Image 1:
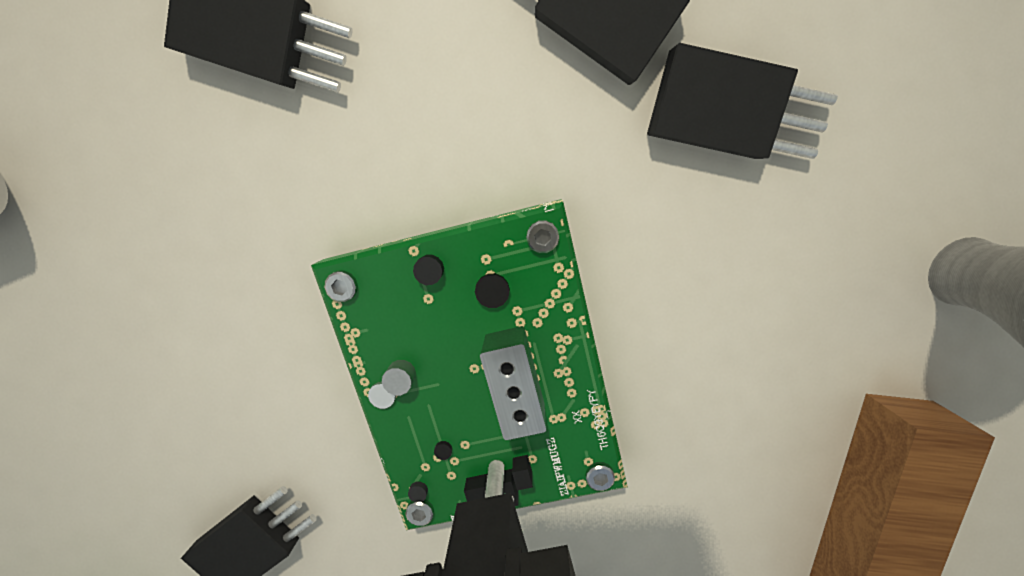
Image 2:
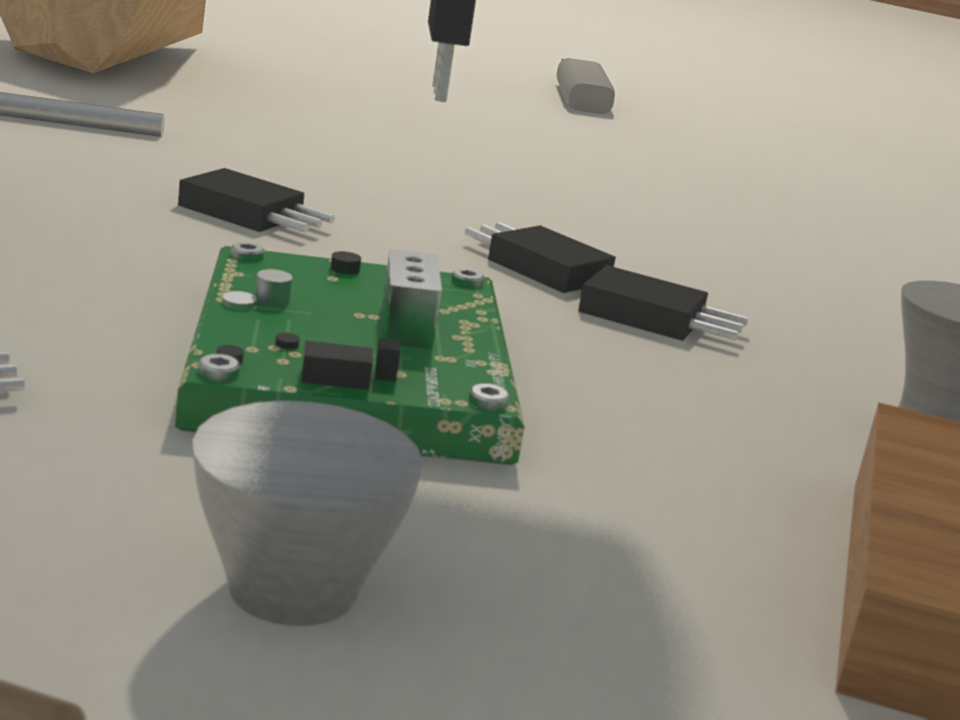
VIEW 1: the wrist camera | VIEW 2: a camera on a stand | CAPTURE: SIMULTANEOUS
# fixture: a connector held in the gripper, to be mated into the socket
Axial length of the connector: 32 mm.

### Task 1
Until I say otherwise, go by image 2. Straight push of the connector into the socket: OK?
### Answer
Yes. It's lined up and straight, so slide it straight in.
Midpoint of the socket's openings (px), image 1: (513, 393)
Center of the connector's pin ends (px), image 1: (506, 500)
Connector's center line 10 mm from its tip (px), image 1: (502, 559)
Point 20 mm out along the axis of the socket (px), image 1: (509, 453)
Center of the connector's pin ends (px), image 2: (439, 93)
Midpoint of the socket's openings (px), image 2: (414, 269)
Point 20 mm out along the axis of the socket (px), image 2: (430, 156)
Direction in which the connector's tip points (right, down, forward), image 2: [-0.15, 0.91, 0.38]
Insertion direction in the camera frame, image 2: [-0.15, 0.91, 0.38]
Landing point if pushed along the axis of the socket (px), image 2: (414, 269)
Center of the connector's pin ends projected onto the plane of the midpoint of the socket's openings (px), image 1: (513, 393)
